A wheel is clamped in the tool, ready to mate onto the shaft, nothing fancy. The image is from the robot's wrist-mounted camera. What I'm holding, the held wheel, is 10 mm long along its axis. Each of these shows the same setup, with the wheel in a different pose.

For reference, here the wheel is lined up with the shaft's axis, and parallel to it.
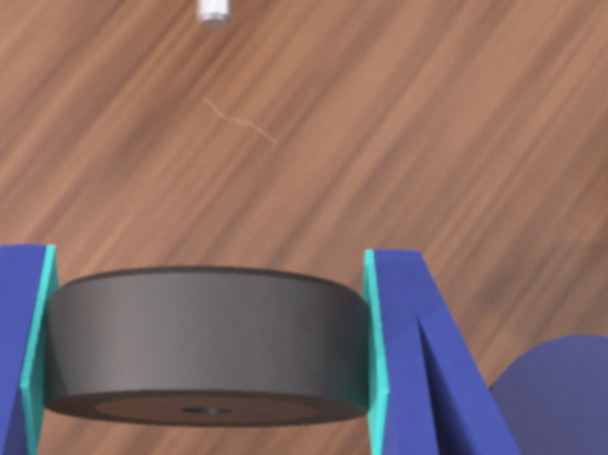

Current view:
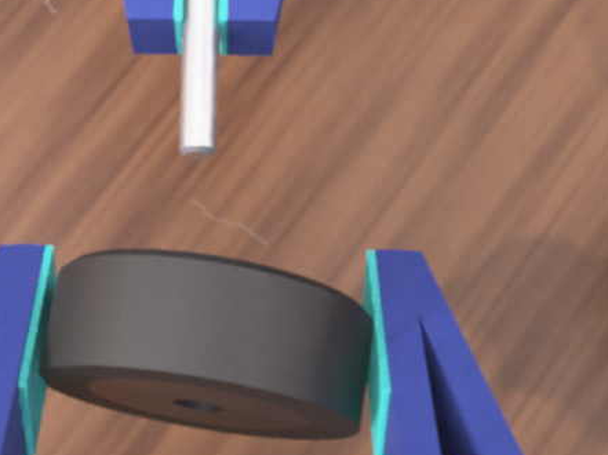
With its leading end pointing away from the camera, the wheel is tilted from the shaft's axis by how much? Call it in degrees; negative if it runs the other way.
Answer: 2
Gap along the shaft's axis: 12.2 mm

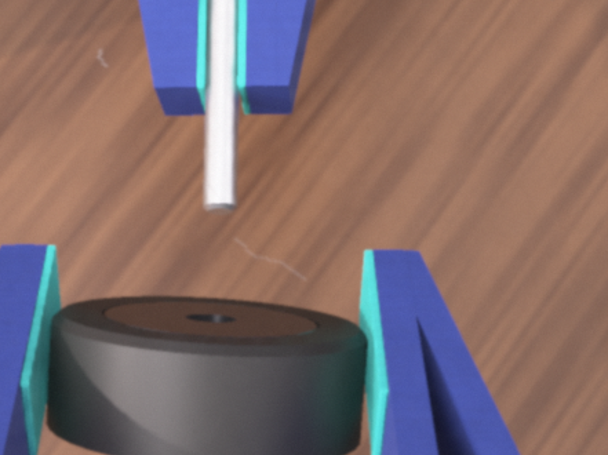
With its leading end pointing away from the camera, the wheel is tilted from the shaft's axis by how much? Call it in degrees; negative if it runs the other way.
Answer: -19
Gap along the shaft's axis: 12.1 mm

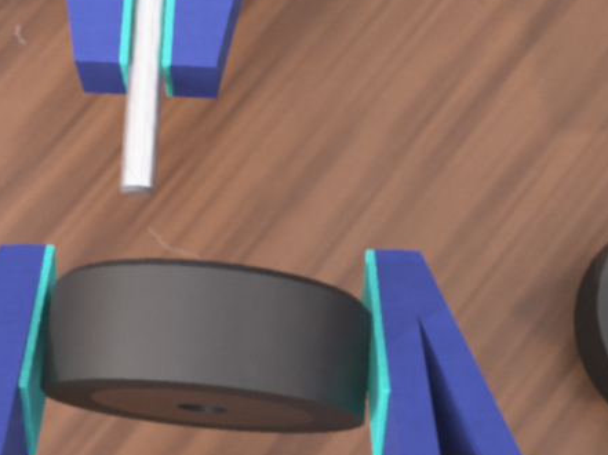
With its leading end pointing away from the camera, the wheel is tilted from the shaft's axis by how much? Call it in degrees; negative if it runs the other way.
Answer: 1
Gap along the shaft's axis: 10.0 mm

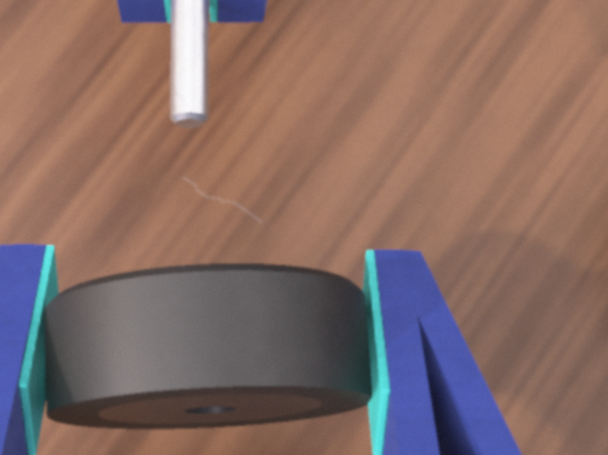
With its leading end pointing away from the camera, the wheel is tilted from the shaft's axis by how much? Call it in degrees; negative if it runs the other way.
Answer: 0
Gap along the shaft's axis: 14.3 mm
